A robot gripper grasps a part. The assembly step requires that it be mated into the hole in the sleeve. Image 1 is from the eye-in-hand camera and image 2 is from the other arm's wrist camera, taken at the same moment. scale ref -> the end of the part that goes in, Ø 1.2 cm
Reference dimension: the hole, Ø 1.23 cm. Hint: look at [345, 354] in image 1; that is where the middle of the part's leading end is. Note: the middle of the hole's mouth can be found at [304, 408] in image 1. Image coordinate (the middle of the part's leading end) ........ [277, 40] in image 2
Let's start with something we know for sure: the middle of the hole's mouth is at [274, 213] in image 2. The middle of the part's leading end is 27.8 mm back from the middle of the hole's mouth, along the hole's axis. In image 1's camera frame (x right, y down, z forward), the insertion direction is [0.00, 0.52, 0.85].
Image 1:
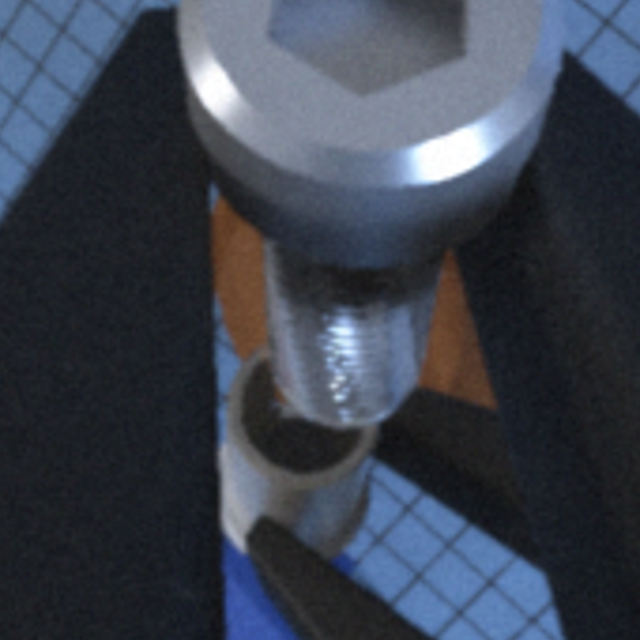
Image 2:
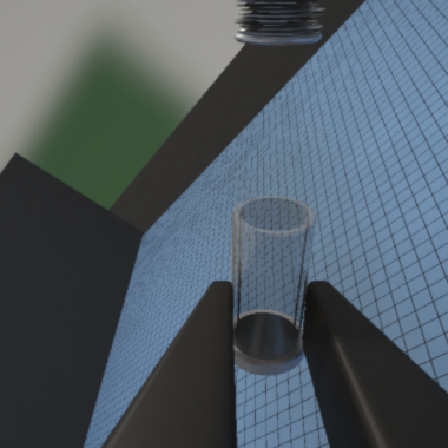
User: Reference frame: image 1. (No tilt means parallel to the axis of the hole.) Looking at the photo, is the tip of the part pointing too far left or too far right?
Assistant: It's pointing too far right.
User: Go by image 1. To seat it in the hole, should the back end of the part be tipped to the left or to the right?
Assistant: right
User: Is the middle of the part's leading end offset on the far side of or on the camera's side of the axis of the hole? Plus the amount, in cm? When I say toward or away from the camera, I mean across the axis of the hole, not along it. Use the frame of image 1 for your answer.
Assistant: 0.3 cm to the camera's side
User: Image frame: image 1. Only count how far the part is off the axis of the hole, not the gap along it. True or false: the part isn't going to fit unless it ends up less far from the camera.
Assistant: False
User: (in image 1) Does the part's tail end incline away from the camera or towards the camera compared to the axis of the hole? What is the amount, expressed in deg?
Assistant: 0.5° away
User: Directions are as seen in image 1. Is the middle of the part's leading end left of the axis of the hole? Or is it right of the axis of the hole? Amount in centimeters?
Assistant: 0.3 cm right
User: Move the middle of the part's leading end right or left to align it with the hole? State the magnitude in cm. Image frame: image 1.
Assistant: 0.3 cm left
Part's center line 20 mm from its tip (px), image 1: [352, 252]
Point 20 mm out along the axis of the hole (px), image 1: [314, 340]
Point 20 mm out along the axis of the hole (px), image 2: [283, 94]
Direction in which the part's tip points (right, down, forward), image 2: [0.01, 0.83, 0.56]
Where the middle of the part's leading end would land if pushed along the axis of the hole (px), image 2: [265, 223]
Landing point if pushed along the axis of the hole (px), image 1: [324, 447]
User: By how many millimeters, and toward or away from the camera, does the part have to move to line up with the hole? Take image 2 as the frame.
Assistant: 4 mm away from the camera.
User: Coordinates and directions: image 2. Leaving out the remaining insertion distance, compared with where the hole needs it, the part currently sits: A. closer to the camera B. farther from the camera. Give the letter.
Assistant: A
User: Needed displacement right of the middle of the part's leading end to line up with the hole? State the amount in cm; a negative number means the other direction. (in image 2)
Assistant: +0.1
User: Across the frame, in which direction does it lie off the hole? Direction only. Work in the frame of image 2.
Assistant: left
